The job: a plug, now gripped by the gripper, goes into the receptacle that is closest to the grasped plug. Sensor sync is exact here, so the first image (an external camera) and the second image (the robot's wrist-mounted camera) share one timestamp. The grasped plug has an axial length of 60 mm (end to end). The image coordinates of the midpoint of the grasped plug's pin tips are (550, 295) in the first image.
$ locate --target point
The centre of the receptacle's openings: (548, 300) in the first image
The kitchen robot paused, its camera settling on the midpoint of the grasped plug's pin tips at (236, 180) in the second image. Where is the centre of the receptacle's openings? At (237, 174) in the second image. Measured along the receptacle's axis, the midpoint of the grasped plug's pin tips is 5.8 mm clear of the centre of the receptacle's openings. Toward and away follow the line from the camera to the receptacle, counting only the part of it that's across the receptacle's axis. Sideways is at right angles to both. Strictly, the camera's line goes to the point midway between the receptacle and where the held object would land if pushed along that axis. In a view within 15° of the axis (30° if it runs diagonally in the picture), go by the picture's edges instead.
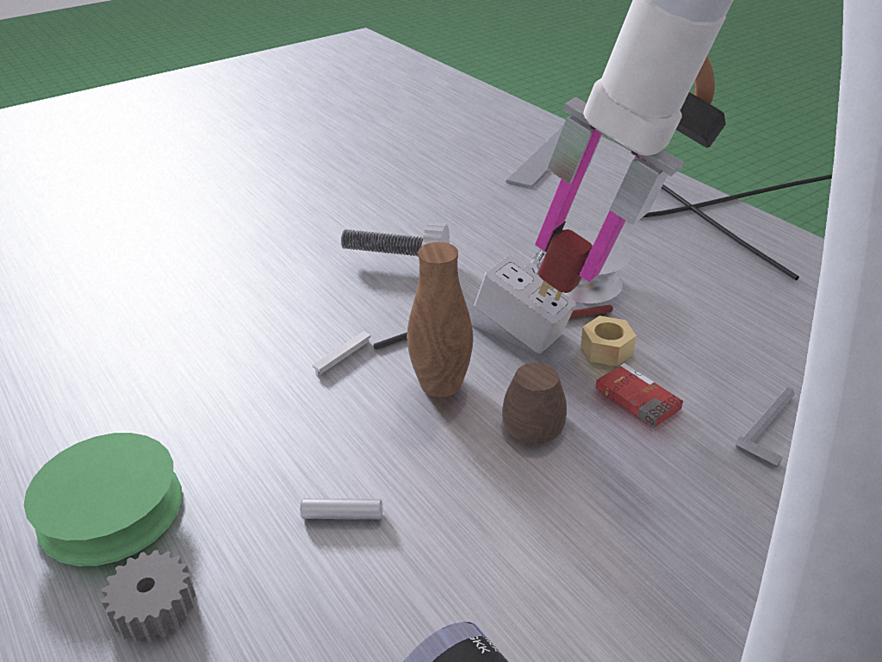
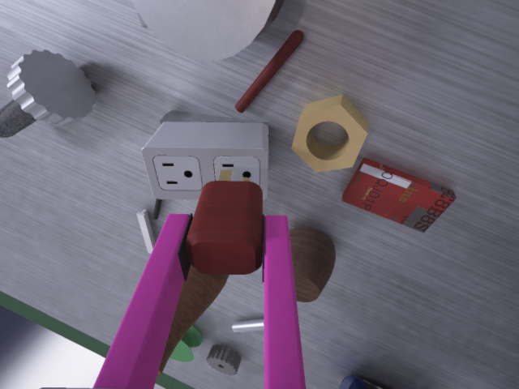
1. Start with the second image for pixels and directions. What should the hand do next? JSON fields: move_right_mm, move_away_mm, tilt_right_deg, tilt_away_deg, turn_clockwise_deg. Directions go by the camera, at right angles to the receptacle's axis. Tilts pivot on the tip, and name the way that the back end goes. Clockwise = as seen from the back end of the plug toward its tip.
{"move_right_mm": 0.2, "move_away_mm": 0.0, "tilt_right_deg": 0, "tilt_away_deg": 0, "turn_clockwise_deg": 0}
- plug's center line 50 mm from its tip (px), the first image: (570, 250)
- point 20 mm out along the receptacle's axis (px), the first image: (556, 283)
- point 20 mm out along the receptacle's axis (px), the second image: (234, 194)
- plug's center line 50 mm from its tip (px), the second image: (226, 242)
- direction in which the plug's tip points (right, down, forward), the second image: [0.01, -0.59, 0.81]
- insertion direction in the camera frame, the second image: [0.01, -0.59, 0.81]
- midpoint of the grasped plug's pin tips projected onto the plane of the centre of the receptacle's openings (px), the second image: (236, 174)
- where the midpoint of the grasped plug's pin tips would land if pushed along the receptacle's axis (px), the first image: (548, 300)
